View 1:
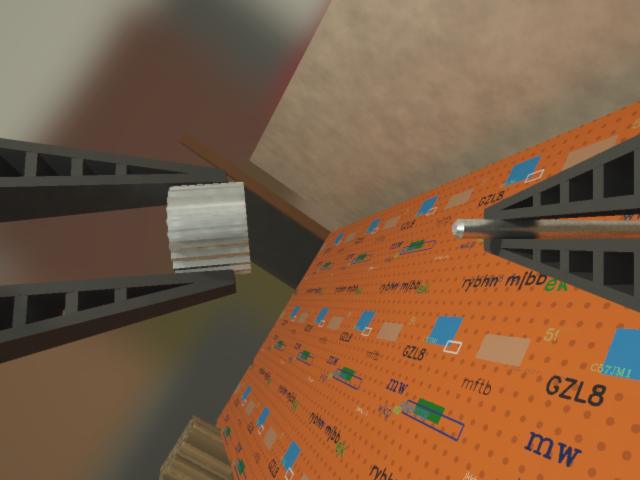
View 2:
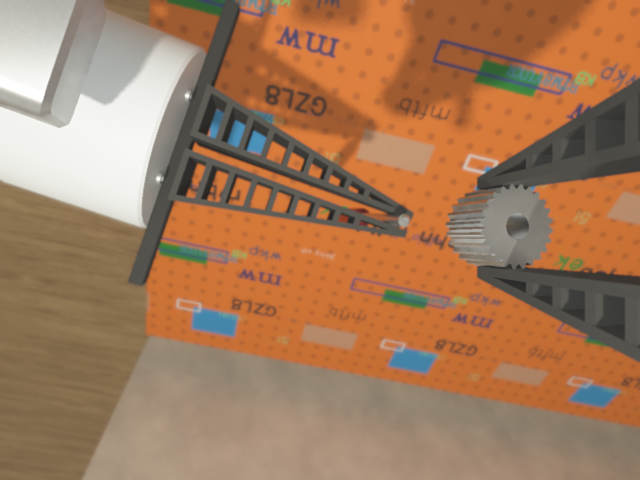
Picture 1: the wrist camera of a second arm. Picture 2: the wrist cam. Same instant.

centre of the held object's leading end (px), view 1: (247, 227)
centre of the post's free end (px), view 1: (454, 229)
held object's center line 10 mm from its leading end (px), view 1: (205, 231)
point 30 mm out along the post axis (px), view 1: (343, 228)
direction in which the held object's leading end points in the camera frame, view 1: [0.98, -0.08, 0.16]
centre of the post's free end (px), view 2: (405, 220)
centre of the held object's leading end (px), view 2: (479, 227)
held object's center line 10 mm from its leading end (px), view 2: (500, 227)
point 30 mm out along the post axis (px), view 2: (437, 222)
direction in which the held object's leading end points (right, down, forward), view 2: [-0.25, 0.00, 0.97]
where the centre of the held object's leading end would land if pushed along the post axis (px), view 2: (410, 222)
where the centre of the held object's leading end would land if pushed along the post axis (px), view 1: (450, 228)
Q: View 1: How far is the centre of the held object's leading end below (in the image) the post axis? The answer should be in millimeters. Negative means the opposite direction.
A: 0.0
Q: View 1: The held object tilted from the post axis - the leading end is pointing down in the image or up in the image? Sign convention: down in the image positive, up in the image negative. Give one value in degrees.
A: -5
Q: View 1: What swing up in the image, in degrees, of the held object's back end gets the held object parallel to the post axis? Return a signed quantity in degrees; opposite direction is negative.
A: 5
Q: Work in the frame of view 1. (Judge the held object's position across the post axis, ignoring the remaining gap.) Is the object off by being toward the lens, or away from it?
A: Away from the lens, 2.4 mm.
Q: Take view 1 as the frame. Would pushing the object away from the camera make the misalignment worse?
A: Yes
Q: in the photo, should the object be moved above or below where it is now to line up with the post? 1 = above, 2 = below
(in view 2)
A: 1
